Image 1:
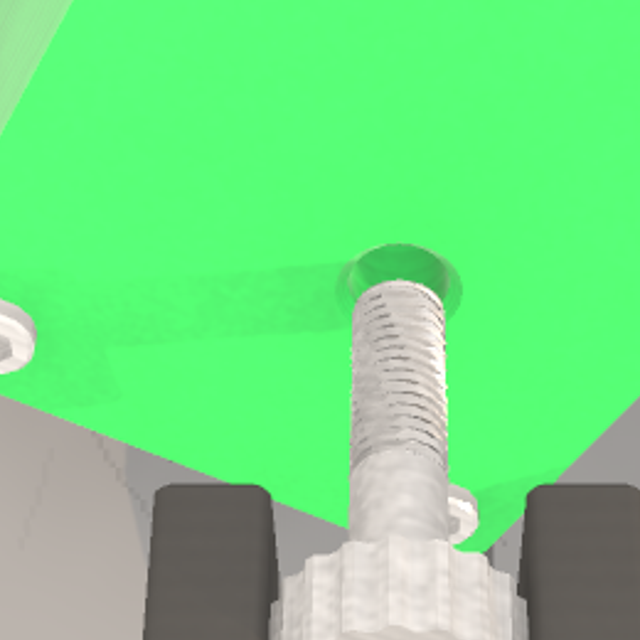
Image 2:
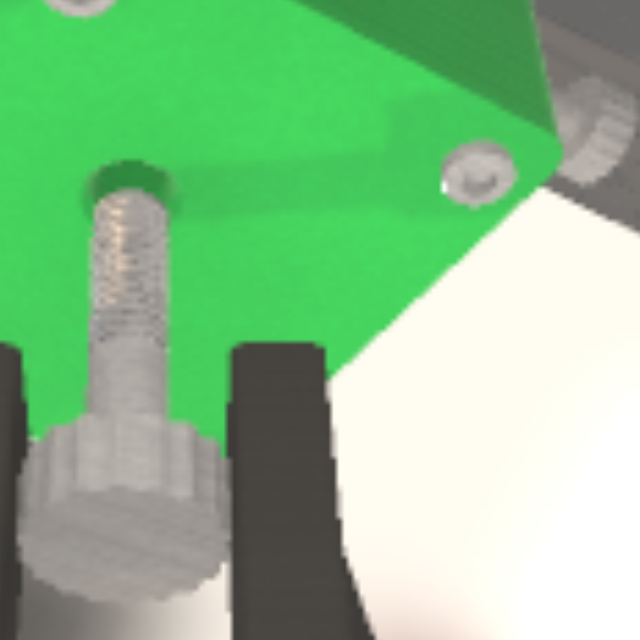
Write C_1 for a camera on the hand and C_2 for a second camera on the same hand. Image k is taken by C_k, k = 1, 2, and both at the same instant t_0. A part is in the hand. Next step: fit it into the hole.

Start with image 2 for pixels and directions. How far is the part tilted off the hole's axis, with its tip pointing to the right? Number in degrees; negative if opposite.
0.0
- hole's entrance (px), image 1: (398, 291)
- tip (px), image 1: (398, 312)
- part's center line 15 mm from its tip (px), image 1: (398, 489)
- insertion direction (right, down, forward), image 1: [0.00, -0.80, 0.61]
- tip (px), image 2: (131, 215)
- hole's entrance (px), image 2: (131, 198)
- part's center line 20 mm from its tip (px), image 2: (127, 420)
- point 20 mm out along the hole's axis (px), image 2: (127, 399)
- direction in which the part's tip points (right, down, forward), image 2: [0.00, -0.82, 0.57]
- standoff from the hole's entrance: 2 mm
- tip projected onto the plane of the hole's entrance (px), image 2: (131, 198)
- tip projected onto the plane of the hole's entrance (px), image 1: (398, 291)
